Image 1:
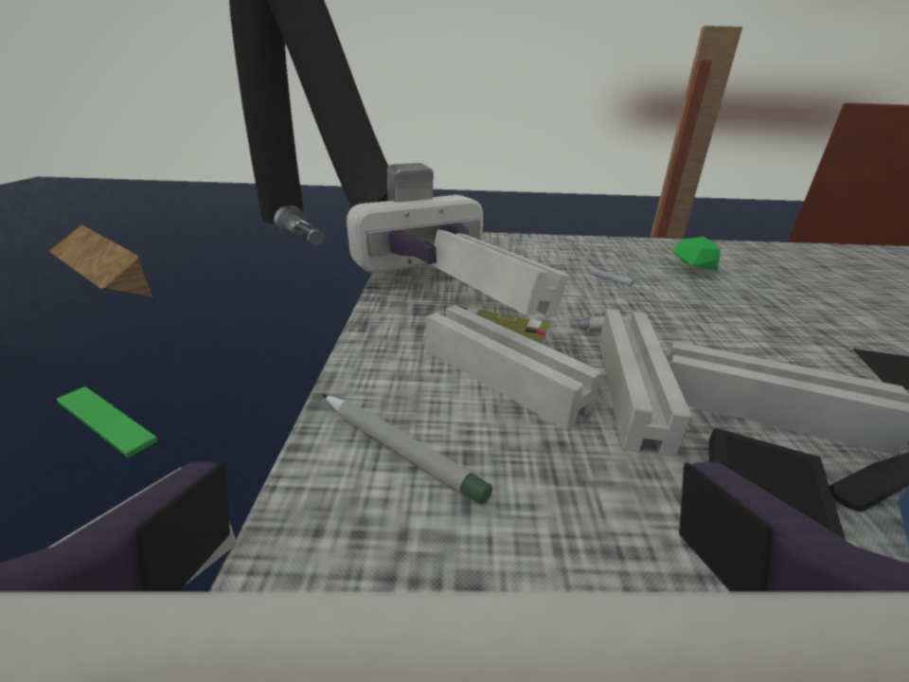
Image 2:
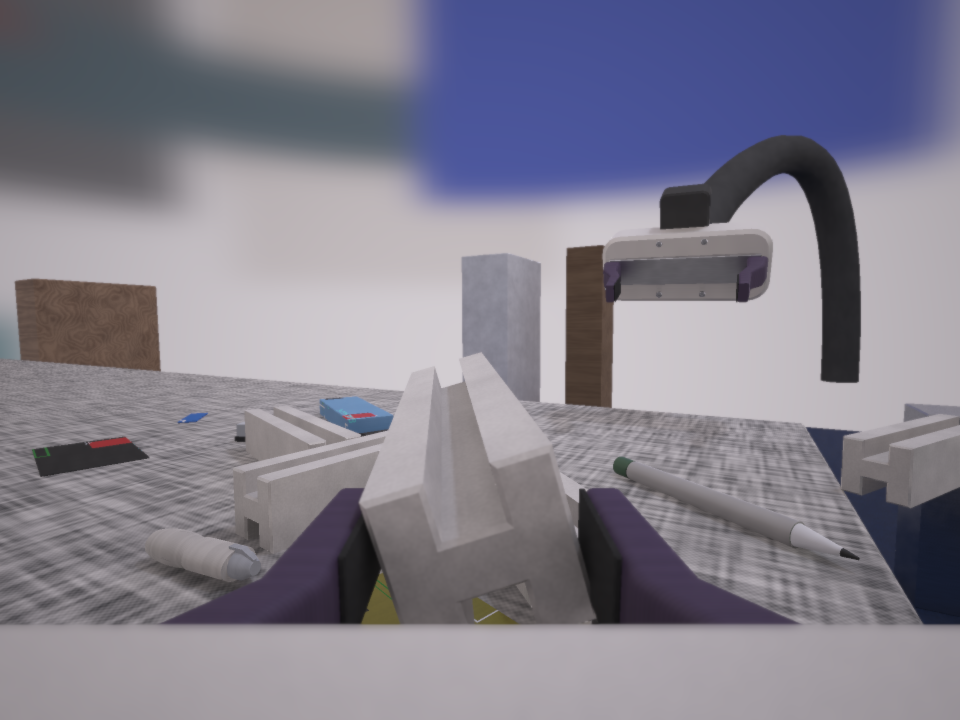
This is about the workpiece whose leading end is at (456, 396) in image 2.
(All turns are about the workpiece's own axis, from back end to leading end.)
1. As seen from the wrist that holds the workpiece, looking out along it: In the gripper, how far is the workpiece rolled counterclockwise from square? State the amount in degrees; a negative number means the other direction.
+16

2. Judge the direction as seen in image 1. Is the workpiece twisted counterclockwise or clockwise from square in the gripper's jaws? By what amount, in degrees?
Clockwise, 16 deg

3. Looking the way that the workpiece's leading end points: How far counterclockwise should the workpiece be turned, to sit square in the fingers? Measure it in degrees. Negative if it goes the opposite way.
-16

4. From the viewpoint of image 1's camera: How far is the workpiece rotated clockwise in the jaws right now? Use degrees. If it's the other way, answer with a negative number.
+16
